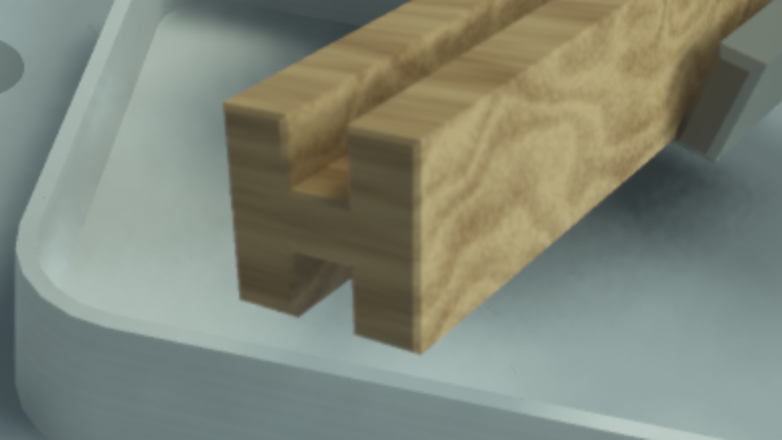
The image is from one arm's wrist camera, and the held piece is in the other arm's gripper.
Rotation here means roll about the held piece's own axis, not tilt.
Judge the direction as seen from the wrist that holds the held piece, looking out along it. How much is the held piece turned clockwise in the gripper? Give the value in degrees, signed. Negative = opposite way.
19
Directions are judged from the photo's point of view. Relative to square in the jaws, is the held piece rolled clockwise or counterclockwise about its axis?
Counterclockwise
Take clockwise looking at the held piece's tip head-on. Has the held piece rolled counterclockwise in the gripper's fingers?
Yes
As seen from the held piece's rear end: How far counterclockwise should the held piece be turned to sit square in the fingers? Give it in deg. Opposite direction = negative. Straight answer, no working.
19
